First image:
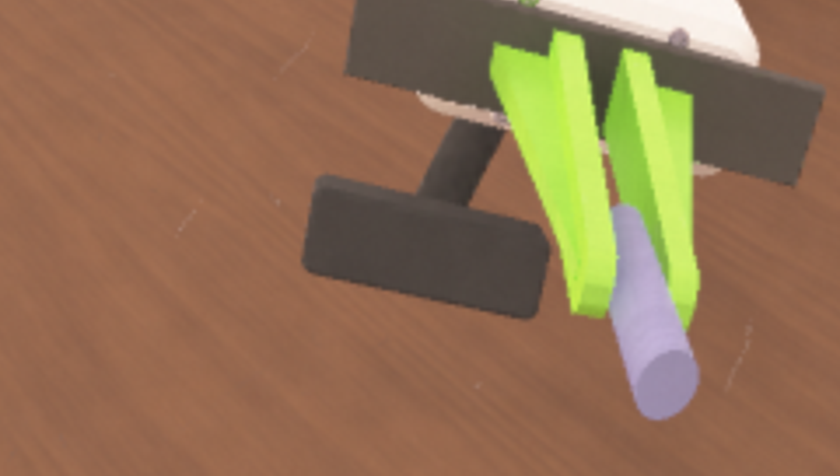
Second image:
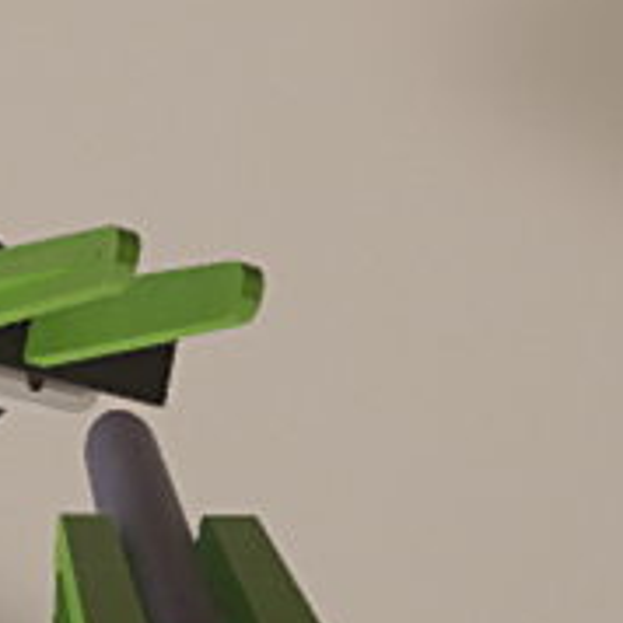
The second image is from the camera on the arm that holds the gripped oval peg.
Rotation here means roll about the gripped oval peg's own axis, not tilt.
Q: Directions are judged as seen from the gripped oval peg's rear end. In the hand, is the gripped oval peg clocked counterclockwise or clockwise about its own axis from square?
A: counterclockwise
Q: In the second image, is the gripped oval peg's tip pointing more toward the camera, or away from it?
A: away
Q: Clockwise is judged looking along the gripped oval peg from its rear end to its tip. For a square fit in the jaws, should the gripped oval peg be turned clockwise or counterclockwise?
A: clockwise
